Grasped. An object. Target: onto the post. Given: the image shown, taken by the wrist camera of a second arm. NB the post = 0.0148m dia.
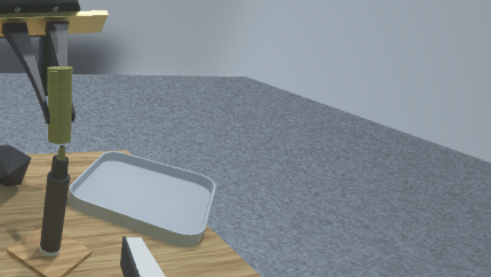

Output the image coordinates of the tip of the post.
(62, 146)
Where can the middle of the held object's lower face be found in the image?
(59, 140)
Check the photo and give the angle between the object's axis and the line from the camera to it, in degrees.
72
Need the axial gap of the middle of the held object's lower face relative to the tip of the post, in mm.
2.6
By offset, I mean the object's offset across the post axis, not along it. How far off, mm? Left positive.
2.7 mm
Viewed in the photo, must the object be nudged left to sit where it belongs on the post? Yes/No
No
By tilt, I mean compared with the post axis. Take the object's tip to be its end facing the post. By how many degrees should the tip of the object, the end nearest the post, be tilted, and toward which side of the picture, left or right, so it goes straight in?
6° to the left
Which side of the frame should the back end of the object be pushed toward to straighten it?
Right
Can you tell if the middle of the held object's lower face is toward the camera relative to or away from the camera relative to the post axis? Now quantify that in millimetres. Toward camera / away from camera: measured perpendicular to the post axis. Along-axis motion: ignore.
Can't tell exactly from this view: somewhere between 2.0 mm toward and 8.0 mm away. A closer look or another angle would help.
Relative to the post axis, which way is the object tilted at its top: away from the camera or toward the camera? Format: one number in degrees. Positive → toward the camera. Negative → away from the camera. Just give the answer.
-4
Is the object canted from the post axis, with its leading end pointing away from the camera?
No
